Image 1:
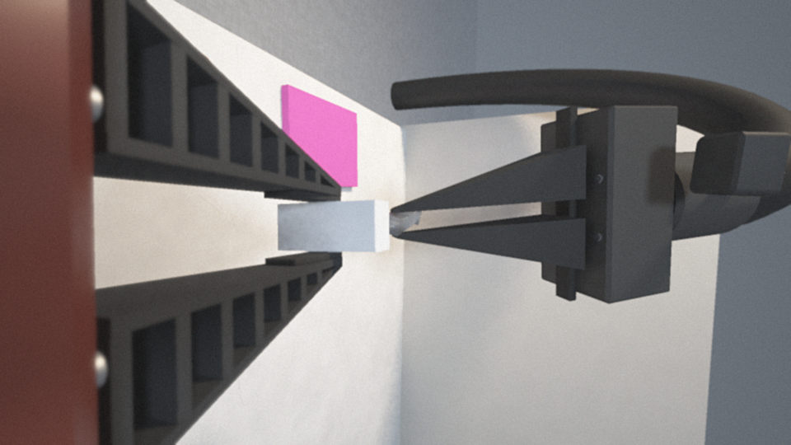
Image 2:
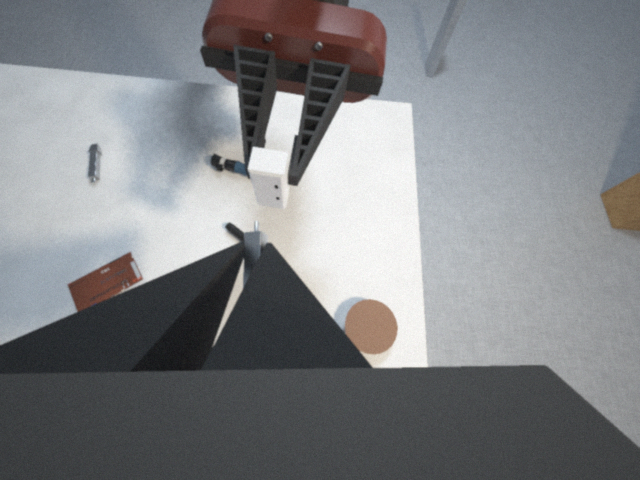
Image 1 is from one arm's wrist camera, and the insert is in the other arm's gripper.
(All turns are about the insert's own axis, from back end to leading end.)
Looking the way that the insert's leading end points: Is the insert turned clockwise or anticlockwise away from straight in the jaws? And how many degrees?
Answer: anticlockwise, 18°
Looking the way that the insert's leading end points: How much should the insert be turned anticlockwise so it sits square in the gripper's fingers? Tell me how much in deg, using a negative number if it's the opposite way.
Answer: -18
